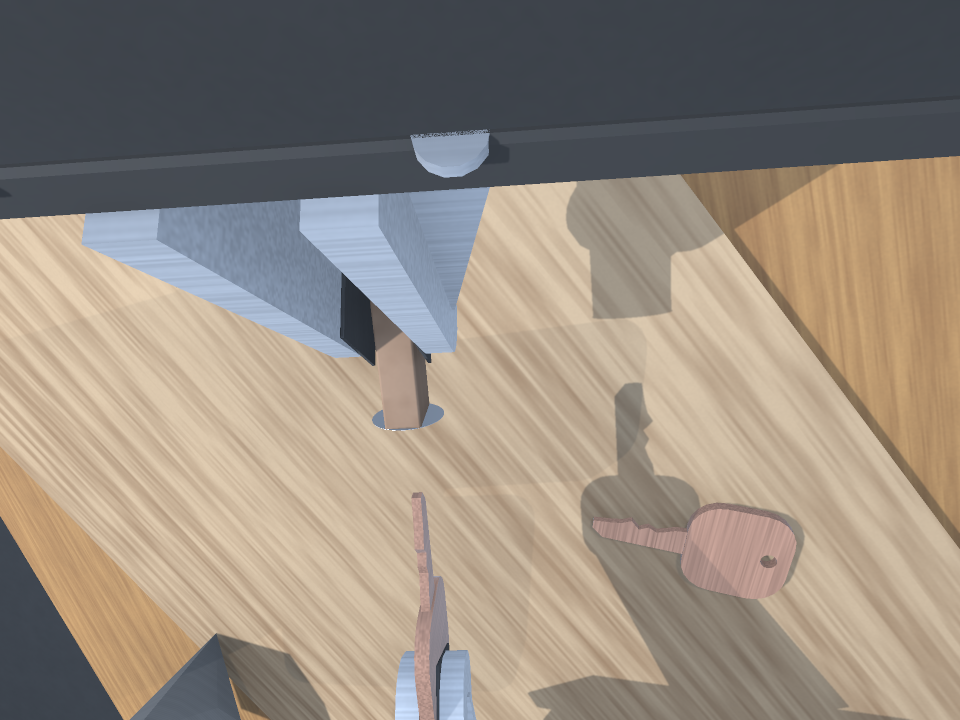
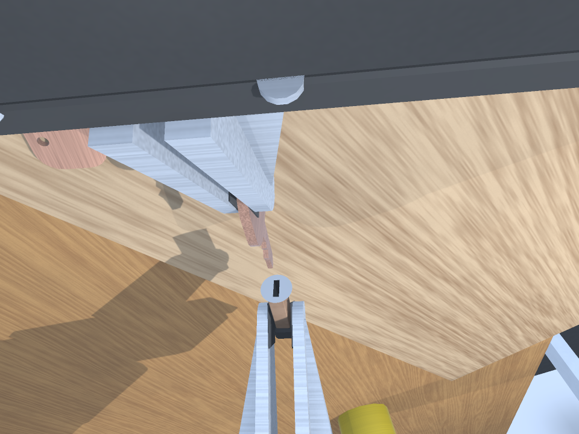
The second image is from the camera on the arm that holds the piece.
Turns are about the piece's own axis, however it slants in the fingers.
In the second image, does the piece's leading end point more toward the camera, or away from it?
away
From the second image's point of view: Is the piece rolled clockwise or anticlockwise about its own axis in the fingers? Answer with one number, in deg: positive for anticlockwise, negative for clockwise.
0.0
